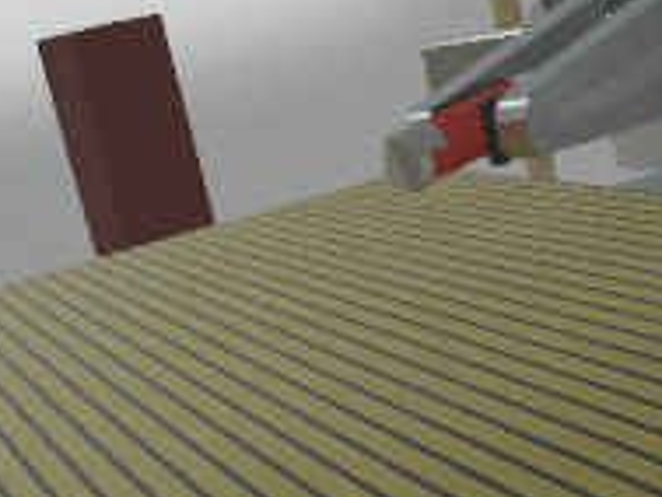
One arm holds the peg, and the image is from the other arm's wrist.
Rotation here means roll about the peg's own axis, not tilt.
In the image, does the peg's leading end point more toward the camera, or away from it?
toward

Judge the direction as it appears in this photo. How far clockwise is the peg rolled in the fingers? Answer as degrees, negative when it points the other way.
-13

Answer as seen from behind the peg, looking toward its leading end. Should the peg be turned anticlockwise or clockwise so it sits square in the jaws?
anticlockwise
